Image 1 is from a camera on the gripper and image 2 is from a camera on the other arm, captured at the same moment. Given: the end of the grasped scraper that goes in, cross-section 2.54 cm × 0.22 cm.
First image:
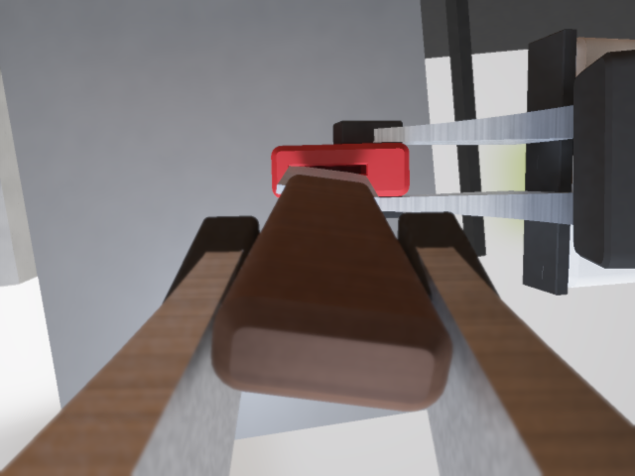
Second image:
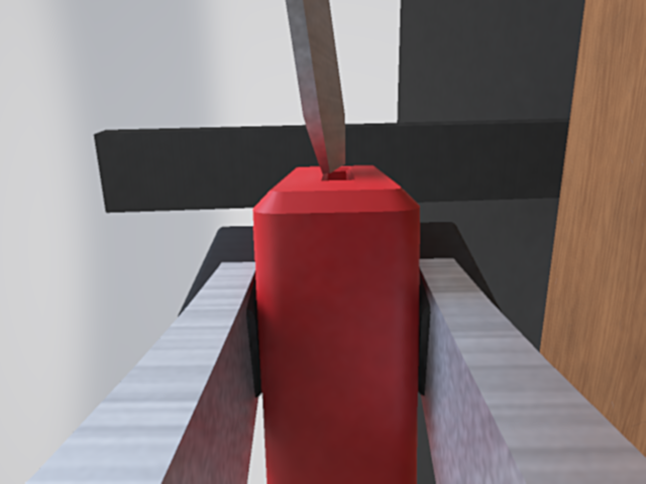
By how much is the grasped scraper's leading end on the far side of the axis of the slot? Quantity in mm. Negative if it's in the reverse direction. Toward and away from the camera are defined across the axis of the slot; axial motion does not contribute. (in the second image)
0
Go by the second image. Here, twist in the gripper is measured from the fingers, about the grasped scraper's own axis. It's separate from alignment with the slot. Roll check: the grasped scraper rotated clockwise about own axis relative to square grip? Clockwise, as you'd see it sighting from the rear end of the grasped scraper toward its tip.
yes
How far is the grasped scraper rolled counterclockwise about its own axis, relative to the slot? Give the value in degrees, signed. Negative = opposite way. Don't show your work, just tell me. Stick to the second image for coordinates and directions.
-9
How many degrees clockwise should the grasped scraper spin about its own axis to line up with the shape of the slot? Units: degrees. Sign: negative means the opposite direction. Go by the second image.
-9
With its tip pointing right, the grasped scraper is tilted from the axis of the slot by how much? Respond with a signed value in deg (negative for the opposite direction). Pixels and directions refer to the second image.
7
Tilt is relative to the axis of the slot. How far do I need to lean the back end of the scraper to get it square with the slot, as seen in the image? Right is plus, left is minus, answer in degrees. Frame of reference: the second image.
7°
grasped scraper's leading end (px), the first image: (327, 171)
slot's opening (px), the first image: (327, 170)
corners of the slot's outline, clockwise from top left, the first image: (289, 166), (366, 164), (366, 173), (289, 175)
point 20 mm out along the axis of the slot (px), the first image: (327, 169)
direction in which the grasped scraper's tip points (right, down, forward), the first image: [0.02, -0.24, 0.97]
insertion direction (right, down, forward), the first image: [0.02, -0.12, 0.99]
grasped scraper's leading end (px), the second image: (334, 168)
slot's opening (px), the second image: (337, 173)
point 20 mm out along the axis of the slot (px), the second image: (335, 36)
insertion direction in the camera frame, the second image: [0.02, 0.98, 0.20]
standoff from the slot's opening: 1 mm
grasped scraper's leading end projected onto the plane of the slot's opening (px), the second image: (334, 173)
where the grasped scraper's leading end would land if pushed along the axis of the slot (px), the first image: (327, 171)
